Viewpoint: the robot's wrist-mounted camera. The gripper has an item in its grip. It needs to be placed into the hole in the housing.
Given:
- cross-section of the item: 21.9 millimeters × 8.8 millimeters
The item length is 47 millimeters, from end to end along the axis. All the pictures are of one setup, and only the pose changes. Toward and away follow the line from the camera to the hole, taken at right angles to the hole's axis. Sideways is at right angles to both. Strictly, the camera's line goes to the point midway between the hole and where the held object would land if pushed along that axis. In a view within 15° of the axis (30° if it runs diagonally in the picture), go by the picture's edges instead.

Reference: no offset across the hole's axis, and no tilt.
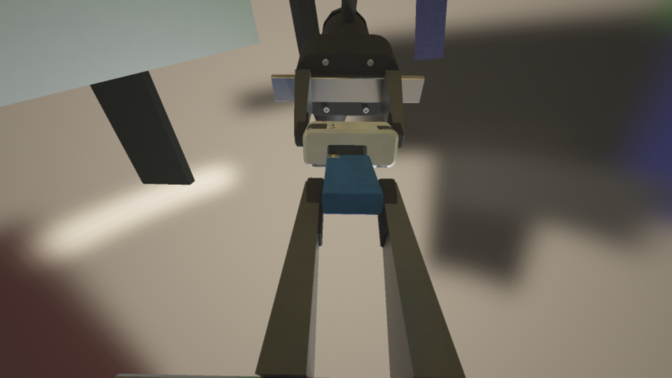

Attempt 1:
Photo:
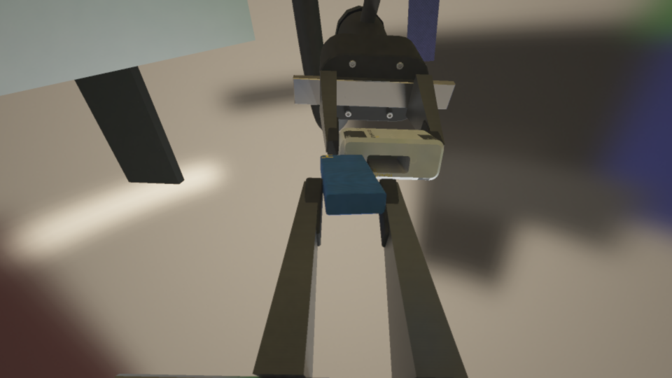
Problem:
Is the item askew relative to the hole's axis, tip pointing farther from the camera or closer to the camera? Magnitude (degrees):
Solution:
2° closer
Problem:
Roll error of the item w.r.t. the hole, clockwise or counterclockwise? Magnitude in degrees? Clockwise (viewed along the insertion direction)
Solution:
2° counterclockwise
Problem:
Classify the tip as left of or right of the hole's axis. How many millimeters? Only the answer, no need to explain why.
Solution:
22 mm left
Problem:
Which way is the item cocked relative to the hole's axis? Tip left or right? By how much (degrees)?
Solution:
3° left
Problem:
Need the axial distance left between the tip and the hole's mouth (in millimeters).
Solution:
3

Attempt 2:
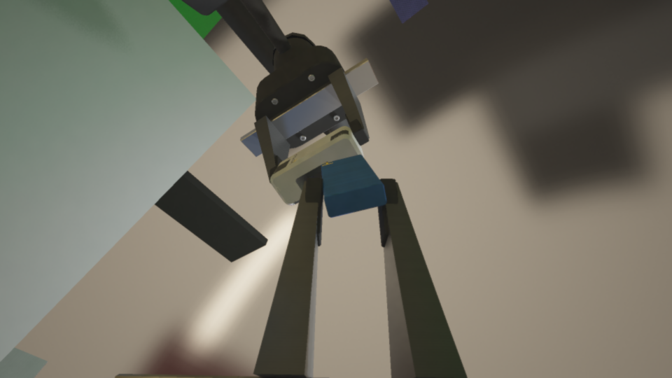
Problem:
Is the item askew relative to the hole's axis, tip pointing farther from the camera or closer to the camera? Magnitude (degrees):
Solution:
4° farther
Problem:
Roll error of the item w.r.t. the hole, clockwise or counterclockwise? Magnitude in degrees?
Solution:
17° clockwise
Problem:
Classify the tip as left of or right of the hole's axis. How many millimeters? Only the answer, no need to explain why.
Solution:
14 mm right
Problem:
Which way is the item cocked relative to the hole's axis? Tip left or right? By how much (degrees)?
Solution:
5° left
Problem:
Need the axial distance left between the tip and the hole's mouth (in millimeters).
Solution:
12

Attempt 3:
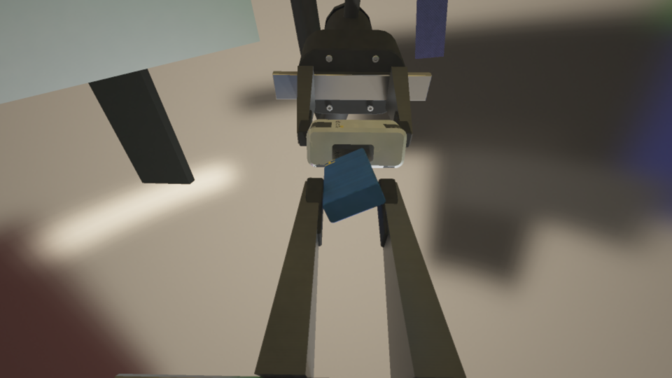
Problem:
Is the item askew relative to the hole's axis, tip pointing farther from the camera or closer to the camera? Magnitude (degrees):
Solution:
0°
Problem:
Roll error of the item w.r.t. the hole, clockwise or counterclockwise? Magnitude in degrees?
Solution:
24° counterclockwise
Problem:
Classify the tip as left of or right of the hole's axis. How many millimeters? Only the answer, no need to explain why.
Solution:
4 mm left
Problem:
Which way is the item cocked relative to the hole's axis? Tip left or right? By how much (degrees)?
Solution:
2° left
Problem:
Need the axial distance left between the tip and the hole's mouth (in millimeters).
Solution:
11

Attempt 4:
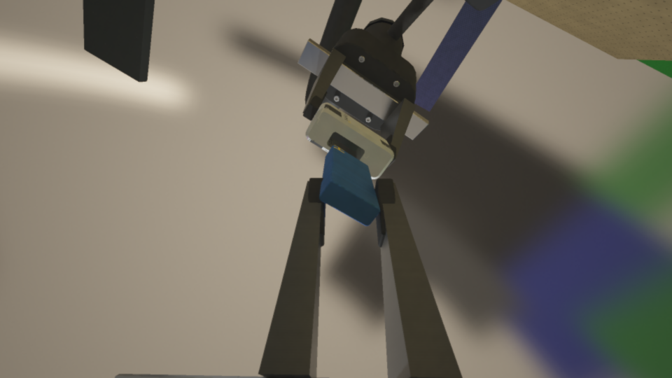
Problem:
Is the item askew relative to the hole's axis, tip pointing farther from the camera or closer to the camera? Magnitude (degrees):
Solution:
0°
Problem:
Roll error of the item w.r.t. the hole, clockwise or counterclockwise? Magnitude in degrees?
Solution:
0°
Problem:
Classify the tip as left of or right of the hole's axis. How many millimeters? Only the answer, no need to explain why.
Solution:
0 mm
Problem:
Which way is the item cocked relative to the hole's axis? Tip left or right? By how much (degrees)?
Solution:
0°
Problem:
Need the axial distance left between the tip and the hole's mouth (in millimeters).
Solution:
28

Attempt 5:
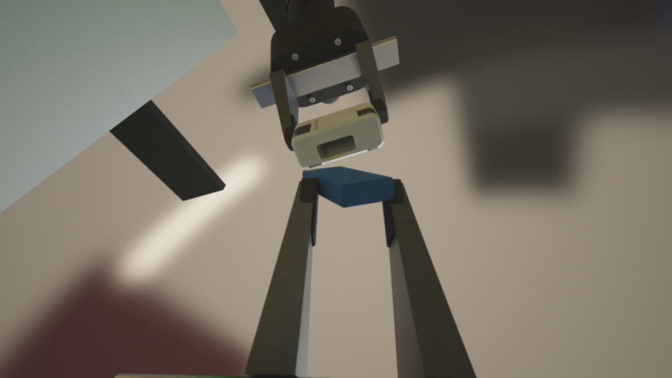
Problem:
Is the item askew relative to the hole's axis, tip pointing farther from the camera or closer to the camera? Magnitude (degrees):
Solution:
20° farther
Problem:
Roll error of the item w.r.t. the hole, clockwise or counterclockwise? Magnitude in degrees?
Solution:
18° clockwise
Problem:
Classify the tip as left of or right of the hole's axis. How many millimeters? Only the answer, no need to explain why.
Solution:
8 mm left
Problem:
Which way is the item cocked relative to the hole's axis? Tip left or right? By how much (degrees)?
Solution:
21° left
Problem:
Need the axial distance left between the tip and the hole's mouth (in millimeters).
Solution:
30

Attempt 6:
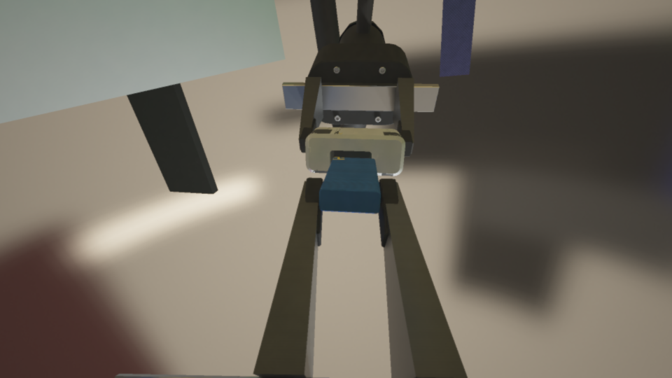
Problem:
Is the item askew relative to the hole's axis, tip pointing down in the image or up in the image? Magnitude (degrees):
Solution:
0°
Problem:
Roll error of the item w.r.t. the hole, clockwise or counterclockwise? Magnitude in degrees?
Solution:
0°
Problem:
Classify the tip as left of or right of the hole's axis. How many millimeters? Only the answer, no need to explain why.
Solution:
2 mm right
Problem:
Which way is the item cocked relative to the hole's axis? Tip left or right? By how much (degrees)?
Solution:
0°
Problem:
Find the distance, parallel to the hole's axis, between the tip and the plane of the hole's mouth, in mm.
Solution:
Hard to tell from nearly end-on: probably 7 to 24 mm. A look from the side would settle it.

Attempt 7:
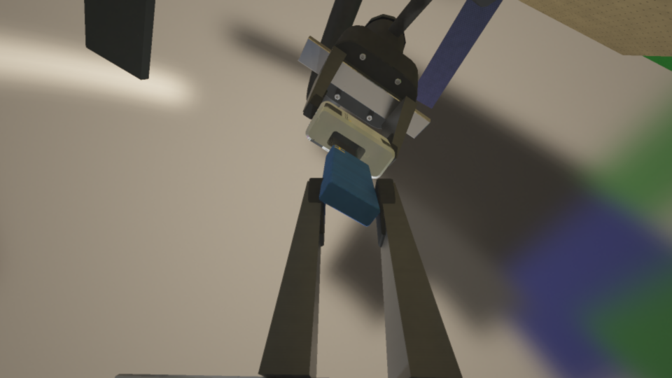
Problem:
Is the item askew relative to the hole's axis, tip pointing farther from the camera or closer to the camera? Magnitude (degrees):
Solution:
0°
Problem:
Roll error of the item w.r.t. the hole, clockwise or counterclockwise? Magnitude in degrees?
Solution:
0°
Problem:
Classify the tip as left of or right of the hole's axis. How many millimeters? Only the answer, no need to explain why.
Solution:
0 mm
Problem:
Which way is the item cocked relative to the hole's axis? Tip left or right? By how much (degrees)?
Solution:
0°
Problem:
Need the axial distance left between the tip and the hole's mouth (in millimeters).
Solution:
27
